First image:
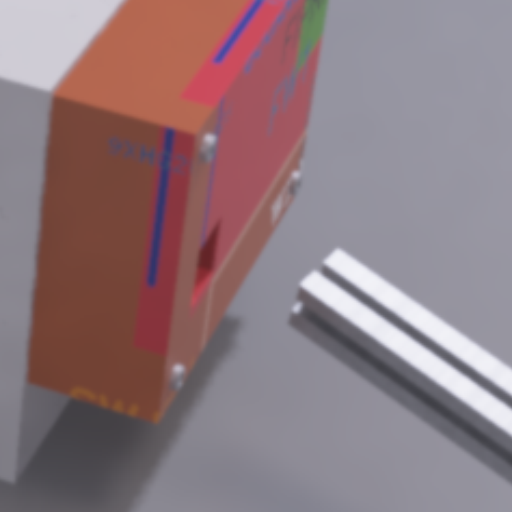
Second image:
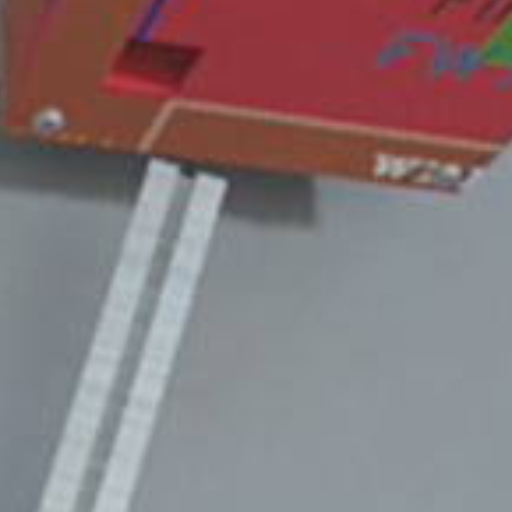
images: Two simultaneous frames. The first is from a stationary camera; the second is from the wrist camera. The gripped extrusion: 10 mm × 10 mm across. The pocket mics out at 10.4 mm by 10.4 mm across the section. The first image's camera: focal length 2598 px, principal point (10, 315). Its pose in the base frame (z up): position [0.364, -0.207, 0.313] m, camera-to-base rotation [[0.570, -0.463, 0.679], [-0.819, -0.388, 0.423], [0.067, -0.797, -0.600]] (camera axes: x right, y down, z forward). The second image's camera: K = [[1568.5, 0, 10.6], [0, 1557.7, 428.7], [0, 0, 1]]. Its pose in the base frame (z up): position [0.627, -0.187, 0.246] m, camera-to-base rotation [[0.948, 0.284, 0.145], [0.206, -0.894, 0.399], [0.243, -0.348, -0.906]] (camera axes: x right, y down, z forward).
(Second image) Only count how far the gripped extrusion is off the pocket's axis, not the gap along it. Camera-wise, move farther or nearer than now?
Nearer
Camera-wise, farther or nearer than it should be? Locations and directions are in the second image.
Farther
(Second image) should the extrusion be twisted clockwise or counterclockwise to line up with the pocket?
clockwise
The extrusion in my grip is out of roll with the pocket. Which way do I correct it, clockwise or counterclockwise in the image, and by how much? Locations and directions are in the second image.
Clockwise, by 12°.
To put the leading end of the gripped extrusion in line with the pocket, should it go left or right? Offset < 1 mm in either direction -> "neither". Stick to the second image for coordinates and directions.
Left
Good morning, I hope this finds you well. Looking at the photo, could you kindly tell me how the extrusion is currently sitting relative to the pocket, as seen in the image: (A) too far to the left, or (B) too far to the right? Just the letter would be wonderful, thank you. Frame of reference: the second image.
B
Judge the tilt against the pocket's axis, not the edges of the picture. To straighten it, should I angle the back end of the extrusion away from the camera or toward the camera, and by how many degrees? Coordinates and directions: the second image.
Toward the camera, 6 degrees
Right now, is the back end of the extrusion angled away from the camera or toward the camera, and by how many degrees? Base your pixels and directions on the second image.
Away from the camera, 6 degrees
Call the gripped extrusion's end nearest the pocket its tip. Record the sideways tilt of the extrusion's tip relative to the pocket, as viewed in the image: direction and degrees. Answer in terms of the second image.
Right, 18°
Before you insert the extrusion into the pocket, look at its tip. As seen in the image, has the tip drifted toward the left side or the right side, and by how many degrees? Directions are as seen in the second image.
The right side, 18 degrees
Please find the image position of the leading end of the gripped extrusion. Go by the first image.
(312, 286)
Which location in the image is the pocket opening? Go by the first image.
(206, 261)
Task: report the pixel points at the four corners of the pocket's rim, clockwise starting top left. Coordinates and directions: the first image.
(221, 217), (213, 271), (191, 306), (199, 251)
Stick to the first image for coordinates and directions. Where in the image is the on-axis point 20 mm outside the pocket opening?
(328, 297)
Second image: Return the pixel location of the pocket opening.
(153, 66)
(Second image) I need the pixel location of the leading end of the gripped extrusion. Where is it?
(184, 184)
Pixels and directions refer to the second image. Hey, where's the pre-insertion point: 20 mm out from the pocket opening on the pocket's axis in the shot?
(158, 197)
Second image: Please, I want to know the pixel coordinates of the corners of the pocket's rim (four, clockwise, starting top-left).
(128, 38), (204, 49), (177, 92), (104, 82)
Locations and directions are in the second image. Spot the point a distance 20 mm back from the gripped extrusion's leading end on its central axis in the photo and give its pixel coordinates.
(140, 323)
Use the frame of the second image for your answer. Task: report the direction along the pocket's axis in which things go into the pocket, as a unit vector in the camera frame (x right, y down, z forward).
[0.00, -0.93, 0.36]
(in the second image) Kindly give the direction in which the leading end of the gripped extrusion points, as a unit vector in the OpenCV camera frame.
[0.30, -0.93, 0.21]
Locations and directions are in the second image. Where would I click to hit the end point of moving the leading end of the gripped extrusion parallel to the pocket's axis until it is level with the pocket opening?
(179, 79)
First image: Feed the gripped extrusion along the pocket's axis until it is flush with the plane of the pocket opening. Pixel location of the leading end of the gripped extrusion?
(214, 257)
